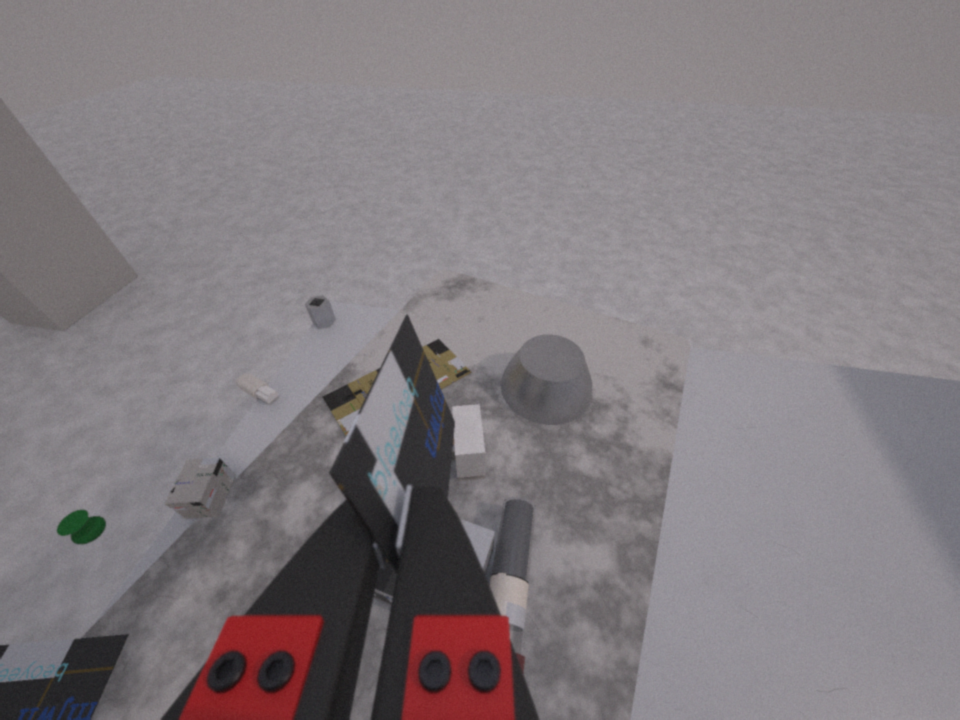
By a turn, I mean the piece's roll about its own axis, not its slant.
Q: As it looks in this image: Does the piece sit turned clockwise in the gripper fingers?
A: no

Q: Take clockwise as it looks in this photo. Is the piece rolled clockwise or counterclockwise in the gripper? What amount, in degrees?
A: counterclockwise, 18 degrees

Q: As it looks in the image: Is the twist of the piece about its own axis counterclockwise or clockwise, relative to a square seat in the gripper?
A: counterclockwise

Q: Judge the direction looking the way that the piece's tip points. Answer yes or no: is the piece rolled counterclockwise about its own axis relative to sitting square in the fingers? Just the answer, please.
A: yes
